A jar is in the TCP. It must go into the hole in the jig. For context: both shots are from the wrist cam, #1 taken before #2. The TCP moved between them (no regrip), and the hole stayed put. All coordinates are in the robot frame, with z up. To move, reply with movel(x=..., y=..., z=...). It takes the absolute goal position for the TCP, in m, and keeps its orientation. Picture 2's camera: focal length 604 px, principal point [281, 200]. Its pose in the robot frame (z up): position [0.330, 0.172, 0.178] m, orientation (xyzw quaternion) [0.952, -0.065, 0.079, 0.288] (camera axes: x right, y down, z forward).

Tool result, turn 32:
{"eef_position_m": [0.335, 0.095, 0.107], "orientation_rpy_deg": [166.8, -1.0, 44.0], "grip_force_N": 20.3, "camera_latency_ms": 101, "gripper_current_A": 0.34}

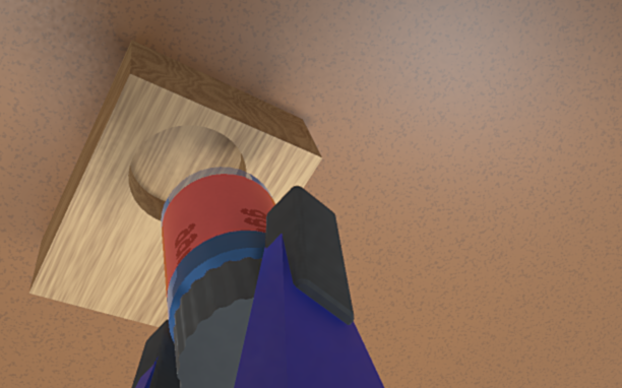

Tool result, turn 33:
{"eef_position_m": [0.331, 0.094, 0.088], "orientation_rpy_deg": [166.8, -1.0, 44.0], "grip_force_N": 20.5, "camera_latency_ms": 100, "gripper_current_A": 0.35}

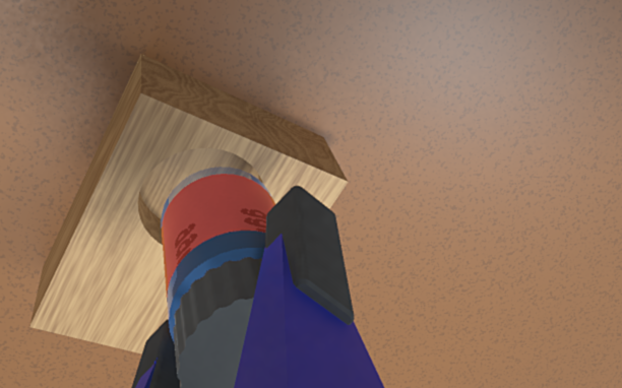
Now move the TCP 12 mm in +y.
movel(x=0.331, y=0.106, z=0.088)
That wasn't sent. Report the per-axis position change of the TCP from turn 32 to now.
[-0.004, -0.001, -0.019]
